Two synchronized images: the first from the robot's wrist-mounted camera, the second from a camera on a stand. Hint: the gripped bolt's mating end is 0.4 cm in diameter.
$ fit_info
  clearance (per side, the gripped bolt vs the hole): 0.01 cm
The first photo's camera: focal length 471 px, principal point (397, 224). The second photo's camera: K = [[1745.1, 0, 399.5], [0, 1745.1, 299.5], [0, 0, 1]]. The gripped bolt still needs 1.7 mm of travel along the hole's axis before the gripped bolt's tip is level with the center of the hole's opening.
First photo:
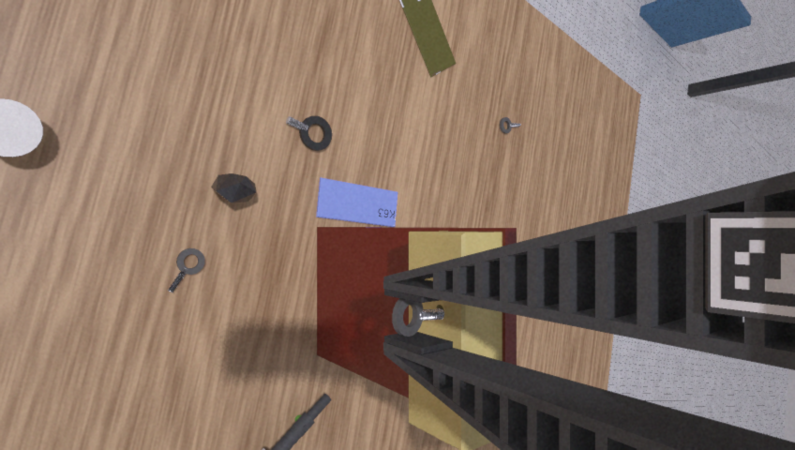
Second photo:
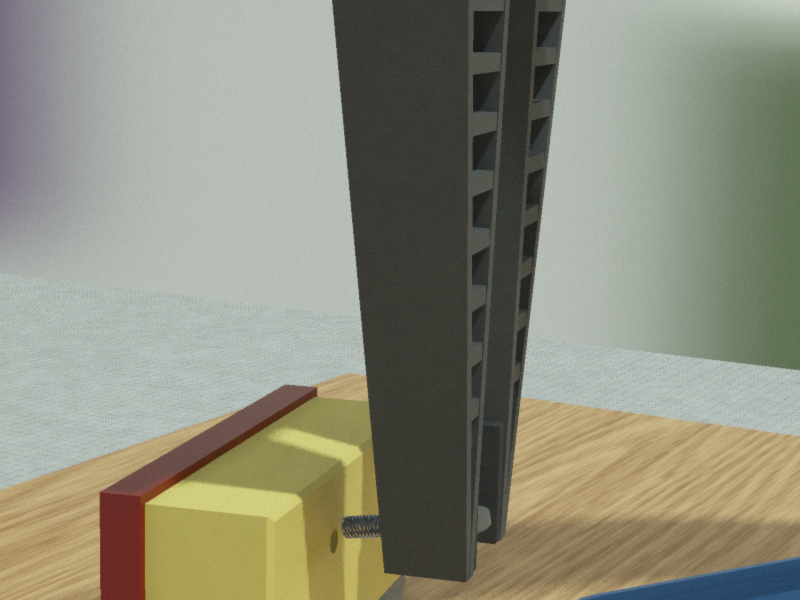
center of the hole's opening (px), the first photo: (439, 310)
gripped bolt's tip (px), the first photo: (440, 314)
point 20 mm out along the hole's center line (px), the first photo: (398, 316)
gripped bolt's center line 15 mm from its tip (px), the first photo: (415, 315)
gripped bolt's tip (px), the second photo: (345, 527)
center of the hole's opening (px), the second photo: (334, 540)
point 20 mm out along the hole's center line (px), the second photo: (448, 553)
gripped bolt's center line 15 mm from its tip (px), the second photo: (426, 524)
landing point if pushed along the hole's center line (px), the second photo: (336, 526)
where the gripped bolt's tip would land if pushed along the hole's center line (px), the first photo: (443, 313)
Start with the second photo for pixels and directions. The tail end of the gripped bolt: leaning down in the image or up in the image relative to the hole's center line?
up
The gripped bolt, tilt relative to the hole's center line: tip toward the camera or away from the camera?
away
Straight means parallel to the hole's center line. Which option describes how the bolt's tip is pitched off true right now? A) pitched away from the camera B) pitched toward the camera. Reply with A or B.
A
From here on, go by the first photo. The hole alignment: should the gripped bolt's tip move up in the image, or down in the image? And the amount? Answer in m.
up, 0.002 m
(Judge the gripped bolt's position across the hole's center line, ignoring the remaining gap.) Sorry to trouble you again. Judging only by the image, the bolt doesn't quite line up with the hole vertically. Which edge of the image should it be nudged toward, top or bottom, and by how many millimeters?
Top, 2 mm
